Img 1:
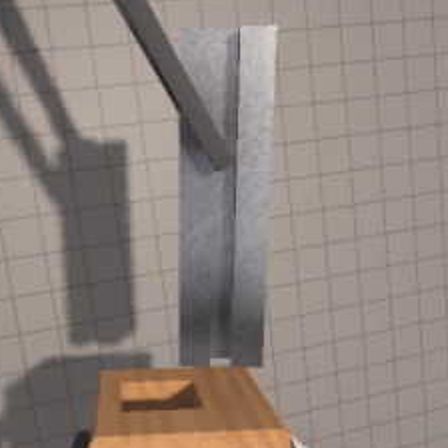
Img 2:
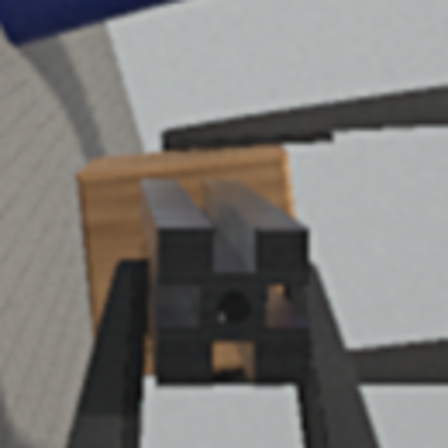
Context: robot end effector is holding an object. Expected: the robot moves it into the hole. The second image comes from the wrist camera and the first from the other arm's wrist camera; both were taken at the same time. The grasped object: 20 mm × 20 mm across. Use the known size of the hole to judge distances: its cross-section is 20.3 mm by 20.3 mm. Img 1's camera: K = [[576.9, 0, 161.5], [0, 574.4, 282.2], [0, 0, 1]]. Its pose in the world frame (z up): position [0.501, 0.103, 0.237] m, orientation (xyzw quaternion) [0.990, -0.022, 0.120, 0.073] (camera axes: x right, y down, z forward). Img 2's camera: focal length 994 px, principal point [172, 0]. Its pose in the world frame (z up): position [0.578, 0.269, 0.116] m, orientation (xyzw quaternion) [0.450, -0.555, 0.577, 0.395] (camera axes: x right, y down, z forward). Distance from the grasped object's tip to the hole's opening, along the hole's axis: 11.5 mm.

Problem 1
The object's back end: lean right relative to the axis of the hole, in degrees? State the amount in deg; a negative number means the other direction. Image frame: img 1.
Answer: 1

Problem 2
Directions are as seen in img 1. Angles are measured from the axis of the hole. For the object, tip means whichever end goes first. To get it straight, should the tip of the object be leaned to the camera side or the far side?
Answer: Lean it 4° to the camera side.

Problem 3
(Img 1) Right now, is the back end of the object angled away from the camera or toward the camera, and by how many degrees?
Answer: Toward the camera, 4 degrees

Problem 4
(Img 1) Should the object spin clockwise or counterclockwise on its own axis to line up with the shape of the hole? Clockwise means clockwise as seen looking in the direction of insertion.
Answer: Counterclockwise

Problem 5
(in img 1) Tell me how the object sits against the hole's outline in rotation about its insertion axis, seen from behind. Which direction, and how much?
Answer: Clockwise, 7 degrees

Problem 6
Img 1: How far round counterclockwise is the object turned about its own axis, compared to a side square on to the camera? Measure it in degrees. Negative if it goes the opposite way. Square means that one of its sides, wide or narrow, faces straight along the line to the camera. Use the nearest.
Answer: 3

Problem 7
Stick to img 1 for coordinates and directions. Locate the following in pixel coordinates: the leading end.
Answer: [218, 351]

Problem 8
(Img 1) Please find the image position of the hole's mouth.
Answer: [159, 394]

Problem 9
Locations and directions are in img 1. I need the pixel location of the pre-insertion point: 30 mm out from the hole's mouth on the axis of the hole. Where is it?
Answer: [157, 282]

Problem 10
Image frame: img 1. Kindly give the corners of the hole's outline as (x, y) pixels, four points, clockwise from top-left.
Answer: [120, 382], [193, 379], [204, 408], [120, 412]

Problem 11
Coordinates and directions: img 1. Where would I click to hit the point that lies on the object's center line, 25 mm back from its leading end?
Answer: [220, 256]

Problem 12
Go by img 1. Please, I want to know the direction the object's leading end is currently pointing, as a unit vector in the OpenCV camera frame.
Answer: [0.01, 0.97, 0.25]

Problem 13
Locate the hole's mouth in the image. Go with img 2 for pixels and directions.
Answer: [190, 293]

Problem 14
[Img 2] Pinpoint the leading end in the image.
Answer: [188, 228]

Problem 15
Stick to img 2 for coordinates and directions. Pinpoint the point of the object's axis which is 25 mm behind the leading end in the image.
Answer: [199, 247]

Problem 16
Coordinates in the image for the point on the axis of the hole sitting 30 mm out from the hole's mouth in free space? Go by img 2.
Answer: [191, 327]

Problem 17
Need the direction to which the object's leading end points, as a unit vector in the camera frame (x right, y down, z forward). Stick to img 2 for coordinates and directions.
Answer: [-0.06, 0.10, 0.99]

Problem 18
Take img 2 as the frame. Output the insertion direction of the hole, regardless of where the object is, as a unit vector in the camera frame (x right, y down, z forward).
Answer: [0.01, 0.08, 1.00]

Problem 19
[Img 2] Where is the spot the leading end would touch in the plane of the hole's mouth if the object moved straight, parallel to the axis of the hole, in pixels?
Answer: [188, 220]

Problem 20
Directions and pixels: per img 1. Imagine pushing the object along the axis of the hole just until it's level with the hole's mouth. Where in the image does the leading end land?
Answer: [218, 394]
